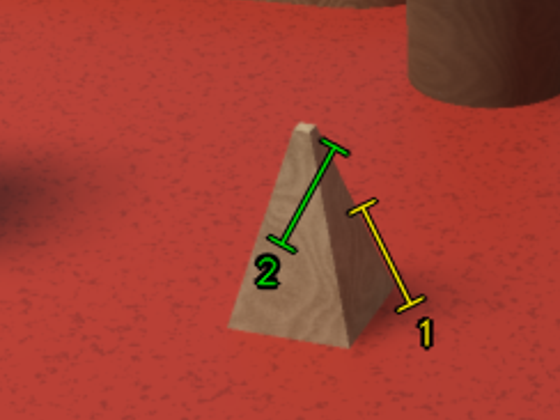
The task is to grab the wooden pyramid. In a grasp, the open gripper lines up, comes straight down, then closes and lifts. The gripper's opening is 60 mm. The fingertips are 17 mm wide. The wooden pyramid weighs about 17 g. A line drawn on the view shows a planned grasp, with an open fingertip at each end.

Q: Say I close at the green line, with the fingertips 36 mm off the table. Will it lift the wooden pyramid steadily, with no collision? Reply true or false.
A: true
